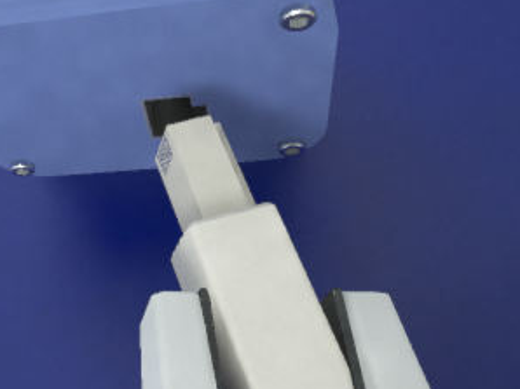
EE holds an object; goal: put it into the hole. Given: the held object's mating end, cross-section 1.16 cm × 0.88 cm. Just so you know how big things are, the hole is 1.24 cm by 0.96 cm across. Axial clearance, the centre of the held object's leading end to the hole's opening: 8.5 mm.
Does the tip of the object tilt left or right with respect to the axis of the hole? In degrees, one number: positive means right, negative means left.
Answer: -16.9

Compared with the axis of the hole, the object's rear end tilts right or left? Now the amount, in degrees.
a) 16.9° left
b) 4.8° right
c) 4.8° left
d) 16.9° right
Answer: d

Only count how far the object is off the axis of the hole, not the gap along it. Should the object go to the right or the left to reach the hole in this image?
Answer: The left

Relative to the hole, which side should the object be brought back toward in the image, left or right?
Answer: Left

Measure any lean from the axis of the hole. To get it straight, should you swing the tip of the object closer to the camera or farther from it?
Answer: farther

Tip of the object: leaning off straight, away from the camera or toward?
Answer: Toward

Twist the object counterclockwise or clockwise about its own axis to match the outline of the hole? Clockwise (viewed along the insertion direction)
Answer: Counterclockwise

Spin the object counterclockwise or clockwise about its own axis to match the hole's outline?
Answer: Counterclockwise

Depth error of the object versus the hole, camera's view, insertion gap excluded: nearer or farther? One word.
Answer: nearer
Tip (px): (180, 136)
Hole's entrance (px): (170, 117)
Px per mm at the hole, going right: 6.2
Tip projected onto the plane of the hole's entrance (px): (177, 88)
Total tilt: 17.9°
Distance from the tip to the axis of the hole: 9.0 mm
